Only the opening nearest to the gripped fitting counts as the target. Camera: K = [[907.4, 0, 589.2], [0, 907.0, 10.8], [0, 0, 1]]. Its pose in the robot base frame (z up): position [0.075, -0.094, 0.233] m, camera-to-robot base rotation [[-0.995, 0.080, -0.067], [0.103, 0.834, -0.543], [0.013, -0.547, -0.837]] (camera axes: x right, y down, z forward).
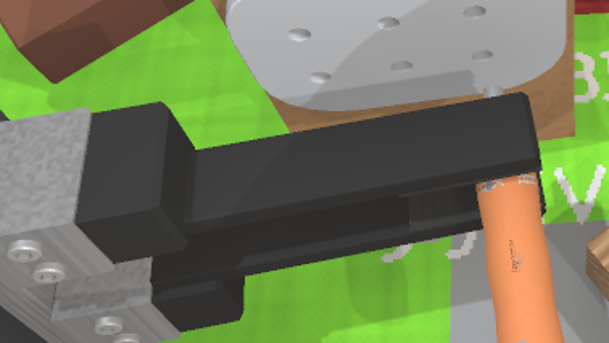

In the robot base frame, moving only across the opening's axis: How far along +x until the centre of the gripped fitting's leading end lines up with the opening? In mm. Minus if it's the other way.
1.3

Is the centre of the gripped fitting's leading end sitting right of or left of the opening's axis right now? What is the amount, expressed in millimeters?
right, 1.3 mm

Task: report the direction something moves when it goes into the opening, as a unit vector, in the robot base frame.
[0.06, -1.00, 0.00]

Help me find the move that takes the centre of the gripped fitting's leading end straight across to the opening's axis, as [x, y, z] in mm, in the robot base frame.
[1.3, 0.1, -0.6]

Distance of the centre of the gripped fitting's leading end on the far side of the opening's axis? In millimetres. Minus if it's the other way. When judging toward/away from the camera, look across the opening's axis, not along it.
-0.6

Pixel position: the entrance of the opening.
x=482, y=55

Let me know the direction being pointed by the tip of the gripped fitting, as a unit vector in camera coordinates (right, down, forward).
[-0.19, -0.86, 0.48]

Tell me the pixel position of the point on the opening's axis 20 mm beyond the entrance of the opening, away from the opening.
x=492, y=145

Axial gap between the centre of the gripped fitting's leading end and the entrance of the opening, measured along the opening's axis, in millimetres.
8.2 mm

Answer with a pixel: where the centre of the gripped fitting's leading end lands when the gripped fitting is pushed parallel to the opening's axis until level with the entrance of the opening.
x=488, y=53

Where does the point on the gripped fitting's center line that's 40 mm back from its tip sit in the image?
x=523, y=293

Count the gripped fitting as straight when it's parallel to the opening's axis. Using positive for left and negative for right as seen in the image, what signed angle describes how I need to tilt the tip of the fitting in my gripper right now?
-2°

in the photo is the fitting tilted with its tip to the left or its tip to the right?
left

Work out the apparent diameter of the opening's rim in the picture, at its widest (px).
21 px

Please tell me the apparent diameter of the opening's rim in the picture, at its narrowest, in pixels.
11 px

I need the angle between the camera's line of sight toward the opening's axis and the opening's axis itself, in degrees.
59°

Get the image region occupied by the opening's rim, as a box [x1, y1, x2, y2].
[471, 50, 492, 61]

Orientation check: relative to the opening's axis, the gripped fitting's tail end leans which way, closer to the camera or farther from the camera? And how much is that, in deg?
farther, 4°

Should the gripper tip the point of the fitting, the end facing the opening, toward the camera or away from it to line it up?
Away from it

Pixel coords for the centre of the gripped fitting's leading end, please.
x=492, y=89
